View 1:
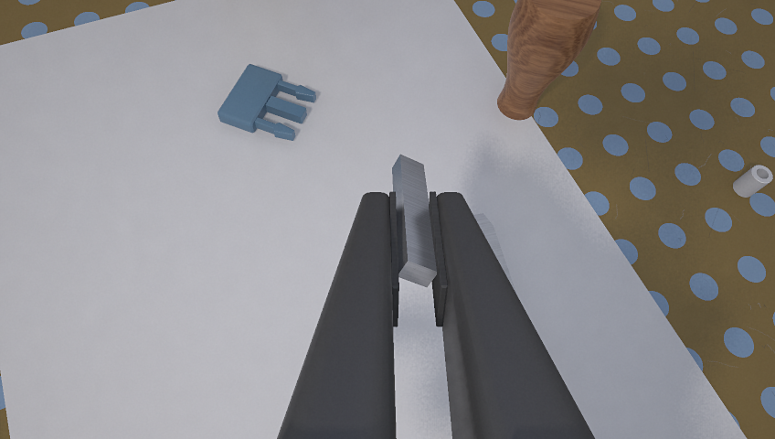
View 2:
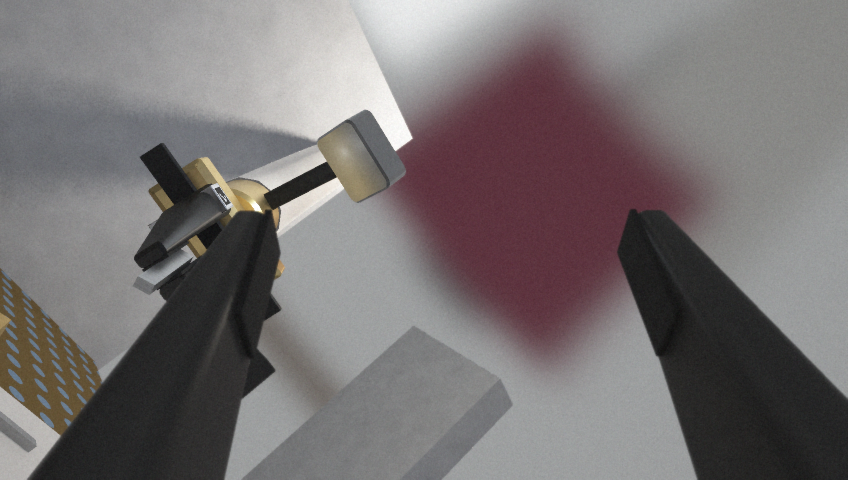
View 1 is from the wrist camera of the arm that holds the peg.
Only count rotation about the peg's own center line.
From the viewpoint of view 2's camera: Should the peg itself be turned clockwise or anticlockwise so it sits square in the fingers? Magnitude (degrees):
Clockwise, 26.5 deg
